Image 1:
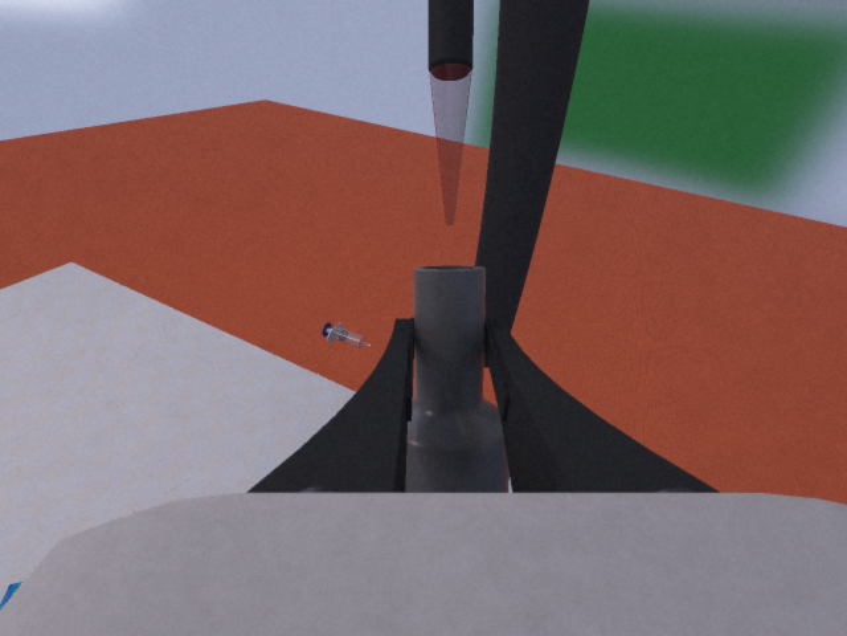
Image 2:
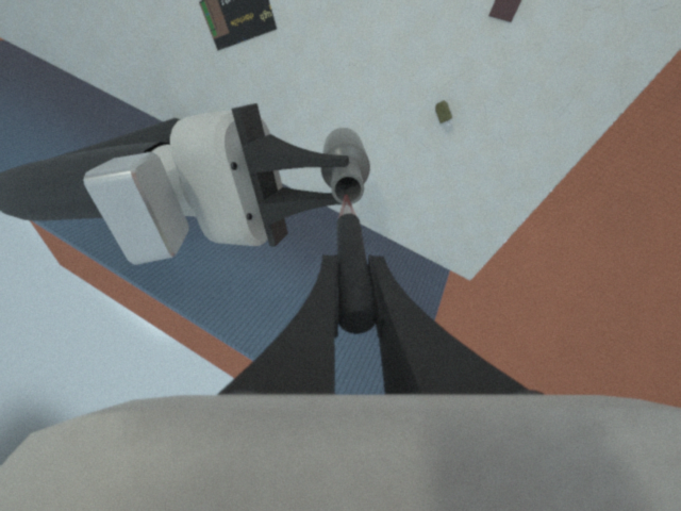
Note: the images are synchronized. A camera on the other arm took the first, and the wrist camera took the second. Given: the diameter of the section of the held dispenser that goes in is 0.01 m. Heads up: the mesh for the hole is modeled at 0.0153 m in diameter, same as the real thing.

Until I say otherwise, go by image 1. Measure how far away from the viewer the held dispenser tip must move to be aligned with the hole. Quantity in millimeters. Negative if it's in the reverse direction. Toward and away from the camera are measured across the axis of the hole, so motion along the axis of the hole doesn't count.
1.4
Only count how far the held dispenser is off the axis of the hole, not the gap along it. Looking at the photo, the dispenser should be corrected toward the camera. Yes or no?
No
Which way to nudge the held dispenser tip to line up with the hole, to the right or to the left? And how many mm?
Left, 0.1 mm
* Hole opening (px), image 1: (449, 267)
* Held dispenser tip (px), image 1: (449, 224)
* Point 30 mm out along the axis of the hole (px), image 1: (449, 145)
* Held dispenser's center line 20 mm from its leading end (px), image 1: (450, 140)
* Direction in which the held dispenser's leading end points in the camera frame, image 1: [0.01, 0.98, 0.19]
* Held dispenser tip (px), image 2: (345, 196)
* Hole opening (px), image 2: (347, 189)
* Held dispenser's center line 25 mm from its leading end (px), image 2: (347, 214)
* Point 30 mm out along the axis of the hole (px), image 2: (350, 209)
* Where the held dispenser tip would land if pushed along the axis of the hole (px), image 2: (345, 189)
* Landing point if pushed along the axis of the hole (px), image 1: (449, 267)
